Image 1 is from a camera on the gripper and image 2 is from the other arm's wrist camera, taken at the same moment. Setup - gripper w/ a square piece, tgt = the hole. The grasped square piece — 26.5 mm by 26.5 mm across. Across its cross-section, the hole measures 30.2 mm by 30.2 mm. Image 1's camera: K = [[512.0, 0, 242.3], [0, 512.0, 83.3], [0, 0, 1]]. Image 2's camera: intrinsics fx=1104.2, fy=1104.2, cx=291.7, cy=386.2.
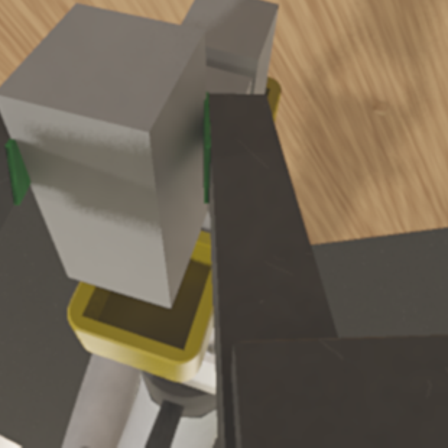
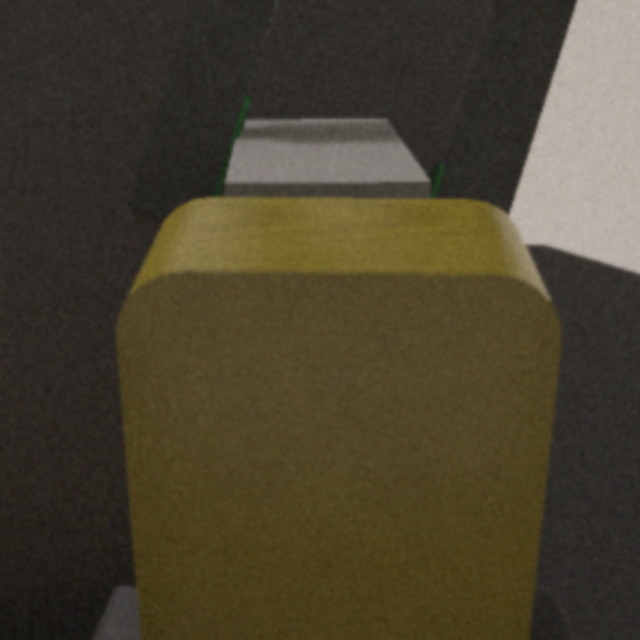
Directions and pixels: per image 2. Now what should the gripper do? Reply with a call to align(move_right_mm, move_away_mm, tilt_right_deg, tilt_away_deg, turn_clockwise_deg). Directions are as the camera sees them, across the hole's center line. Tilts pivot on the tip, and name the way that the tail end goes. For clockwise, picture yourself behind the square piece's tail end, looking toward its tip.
align(1.7, -0.1, 3, -5, 0)
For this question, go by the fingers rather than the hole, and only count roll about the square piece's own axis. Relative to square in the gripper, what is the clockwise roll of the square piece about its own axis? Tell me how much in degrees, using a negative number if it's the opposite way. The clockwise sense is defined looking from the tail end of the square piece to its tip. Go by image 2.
19
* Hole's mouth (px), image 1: (153, 280)
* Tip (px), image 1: (141, 243)
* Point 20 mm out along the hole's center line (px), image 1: (148, 253)
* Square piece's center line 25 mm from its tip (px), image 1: (131, 186)
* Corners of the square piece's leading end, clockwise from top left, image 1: (116, 189), (206, 213), (170, 308), (68, 276)
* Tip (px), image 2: (327, 282)
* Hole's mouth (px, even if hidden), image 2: (339, 359)
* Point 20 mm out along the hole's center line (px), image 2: (340, 294)
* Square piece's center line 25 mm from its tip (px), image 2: (320, 238)
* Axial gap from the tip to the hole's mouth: 24.7 mm
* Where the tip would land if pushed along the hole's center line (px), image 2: (324, 359)
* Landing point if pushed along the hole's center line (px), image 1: (147, 278)
